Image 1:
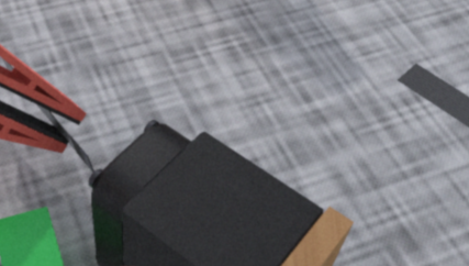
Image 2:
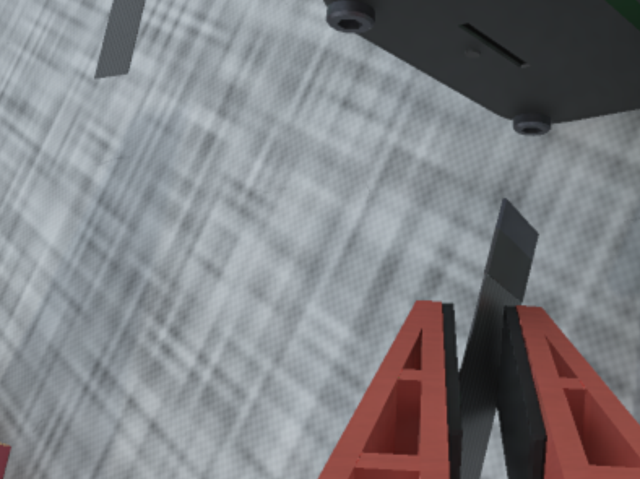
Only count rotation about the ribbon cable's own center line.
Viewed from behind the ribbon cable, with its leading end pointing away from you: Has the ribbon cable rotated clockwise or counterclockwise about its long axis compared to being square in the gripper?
counterclockwise
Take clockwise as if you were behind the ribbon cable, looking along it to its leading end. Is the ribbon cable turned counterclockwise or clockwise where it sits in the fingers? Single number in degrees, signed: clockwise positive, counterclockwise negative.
-24
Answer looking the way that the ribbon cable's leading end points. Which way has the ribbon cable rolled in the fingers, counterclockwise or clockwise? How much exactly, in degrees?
24° counterclockwise
